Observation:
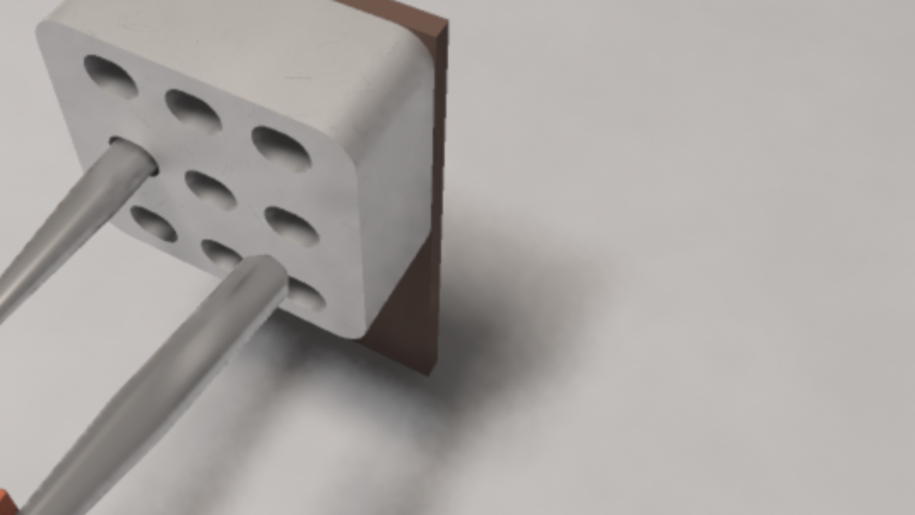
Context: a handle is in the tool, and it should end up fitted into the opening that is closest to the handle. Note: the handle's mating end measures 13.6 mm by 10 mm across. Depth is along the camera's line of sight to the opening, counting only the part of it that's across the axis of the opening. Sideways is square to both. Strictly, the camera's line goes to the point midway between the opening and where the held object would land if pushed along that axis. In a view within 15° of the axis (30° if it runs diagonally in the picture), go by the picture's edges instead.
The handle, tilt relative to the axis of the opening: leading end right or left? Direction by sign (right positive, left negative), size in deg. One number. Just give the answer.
5
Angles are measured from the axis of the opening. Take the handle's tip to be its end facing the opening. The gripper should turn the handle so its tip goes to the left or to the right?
So the tip goes to the left.
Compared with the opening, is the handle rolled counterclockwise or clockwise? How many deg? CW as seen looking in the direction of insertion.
Clockwise, 25 deg
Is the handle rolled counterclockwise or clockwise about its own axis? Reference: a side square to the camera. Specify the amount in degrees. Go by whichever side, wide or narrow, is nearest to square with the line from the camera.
Counterclockwise, 3 deg
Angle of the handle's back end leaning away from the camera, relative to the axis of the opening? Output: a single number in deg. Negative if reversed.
-8
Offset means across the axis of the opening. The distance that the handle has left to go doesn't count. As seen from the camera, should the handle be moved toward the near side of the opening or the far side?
far
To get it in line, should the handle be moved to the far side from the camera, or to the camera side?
To the far side from the camera, 7.9 mm.
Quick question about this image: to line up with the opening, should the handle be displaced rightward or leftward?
It should be displaced leftward.
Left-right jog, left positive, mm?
2.4 mm
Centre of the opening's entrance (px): (291, 227)
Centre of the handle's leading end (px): (274, 267)
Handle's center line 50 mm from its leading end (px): (139, 415)
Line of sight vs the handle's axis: 56 deg
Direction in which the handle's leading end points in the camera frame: [0.49, -0.54, 0.69]
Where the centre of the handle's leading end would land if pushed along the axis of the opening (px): (308, 221)
